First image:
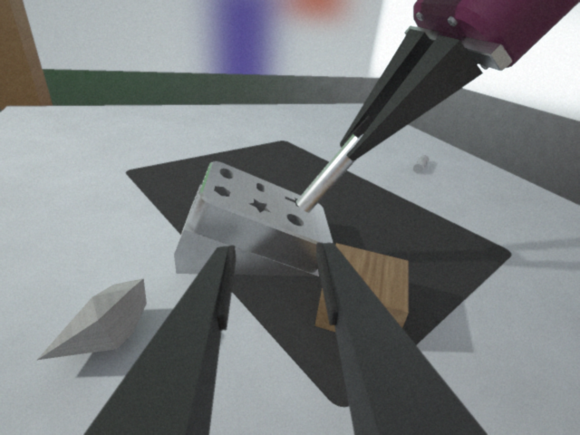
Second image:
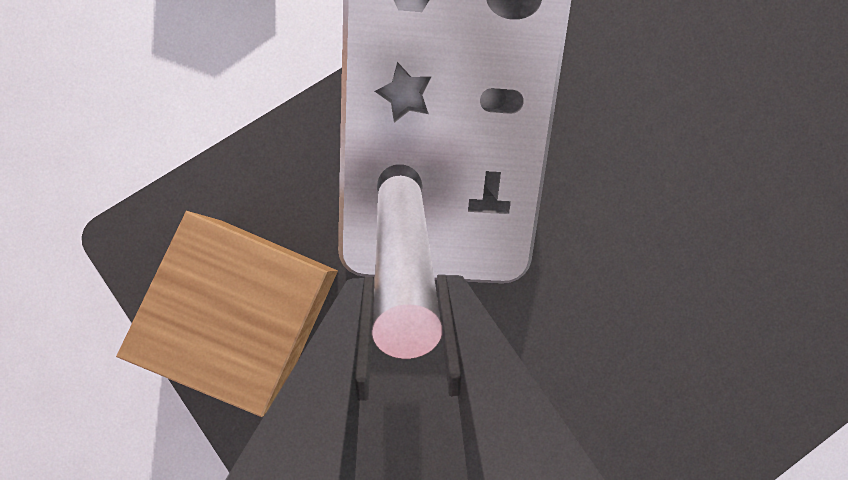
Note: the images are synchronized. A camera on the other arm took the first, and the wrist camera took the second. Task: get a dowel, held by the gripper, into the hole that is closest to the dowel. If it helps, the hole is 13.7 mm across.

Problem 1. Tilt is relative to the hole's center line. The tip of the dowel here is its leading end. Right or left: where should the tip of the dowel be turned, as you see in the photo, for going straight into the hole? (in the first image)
right
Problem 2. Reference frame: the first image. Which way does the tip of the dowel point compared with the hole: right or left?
Left
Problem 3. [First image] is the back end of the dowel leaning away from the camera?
yes
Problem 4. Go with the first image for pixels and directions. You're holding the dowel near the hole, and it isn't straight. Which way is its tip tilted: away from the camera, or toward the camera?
toward
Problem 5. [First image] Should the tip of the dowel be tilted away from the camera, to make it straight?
Yes
